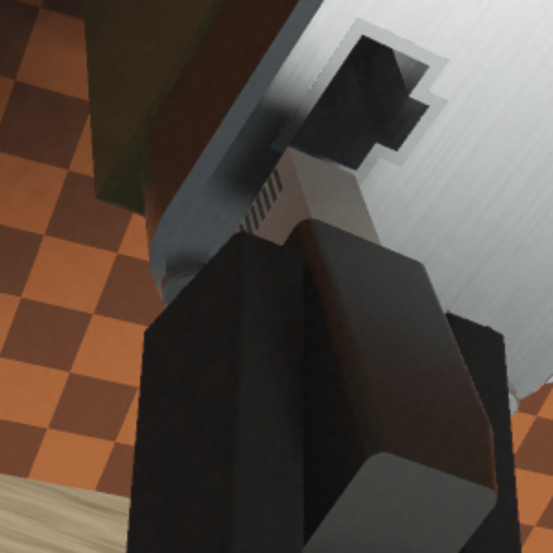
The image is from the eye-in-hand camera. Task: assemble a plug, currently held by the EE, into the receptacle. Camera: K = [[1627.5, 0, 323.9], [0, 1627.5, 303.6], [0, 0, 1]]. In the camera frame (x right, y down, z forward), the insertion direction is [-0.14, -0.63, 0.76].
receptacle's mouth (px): (359, 104)
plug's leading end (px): (287, 212)
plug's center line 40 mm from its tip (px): (383, 527)
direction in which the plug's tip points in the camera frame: [-0.18, -0.56, 0.81]
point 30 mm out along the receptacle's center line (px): (426, 331)
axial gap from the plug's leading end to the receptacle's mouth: 3.9 mm
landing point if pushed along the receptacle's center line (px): (281, 186)
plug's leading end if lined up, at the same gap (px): (366, 129)

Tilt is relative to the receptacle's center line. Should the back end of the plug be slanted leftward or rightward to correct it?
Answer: It should be slanted leftward.

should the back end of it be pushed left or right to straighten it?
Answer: left

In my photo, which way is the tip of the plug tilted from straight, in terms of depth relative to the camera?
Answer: Away from the camera

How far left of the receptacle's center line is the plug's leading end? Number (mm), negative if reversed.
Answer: 8.2

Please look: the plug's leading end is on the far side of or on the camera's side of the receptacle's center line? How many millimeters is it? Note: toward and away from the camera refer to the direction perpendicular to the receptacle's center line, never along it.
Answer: far side, 6.3 mm
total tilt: 4.9°
